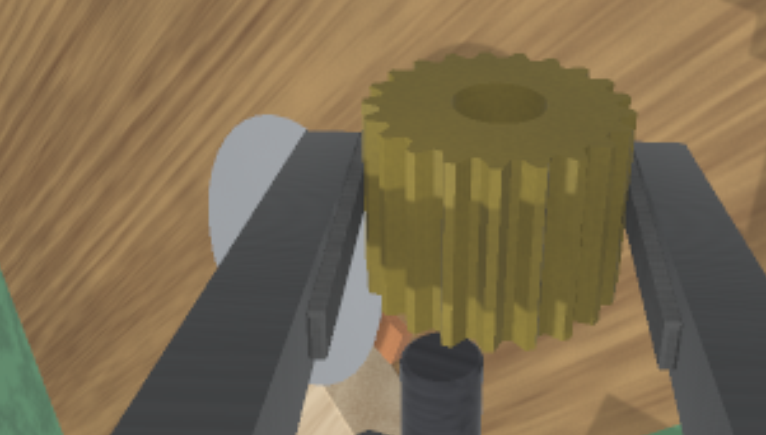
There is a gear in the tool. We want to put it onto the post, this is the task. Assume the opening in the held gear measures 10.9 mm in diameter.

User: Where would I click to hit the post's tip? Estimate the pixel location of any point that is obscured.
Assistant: (442, 356)
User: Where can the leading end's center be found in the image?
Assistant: (492, 268)
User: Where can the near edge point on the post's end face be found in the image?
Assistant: (440, 381)
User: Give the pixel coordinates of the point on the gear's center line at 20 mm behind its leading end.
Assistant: (498, 122)
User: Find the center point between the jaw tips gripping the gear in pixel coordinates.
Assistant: (495, 152)
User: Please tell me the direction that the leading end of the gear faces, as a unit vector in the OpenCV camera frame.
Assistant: [-0.04, 0.91, 0.41]
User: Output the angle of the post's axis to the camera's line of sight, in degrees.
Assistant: 49 degrees
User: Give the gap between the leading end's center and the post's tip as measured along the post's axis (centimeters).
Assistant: 1.2 cm
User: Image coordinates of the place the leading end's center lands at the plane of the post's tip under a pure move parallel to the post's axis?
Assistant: (489, 345)
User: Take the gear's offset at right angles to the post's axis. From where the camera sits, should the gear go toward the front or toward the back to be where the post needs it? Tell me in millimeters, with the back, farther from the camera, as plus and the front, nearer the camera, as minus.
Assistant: -2 mm
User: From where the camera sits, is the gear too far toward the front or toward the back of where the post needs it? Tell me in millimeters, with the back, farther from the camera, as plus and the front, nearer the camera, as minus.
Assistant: +2 mm
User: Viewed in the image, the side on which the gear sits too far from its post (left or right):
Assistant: Right
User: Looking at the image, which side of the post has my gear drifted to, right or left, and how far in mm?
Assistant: Right, 6 mm
